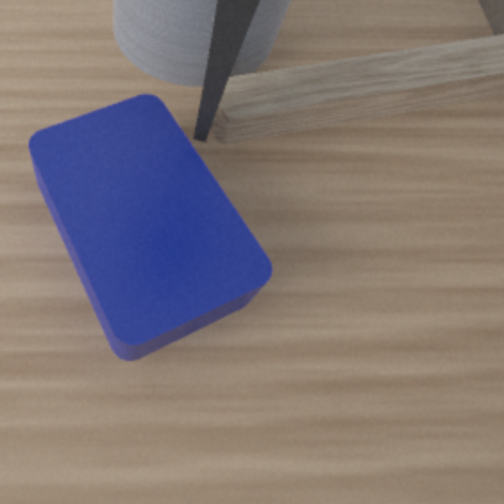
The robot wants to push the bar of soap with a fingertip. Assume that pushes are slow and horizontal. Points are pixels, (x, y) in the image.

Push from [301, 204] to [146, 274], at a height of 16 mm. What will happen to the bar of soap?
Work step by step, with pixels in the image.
In the image, it goes mostly left.
The center of mass is at [138, 216].
The push's line passes below the center of mass.
Pushing left, below the center of mass, turns it clockwise.
Answer: It slides, and turns clockwise by about 40° (seen from above).
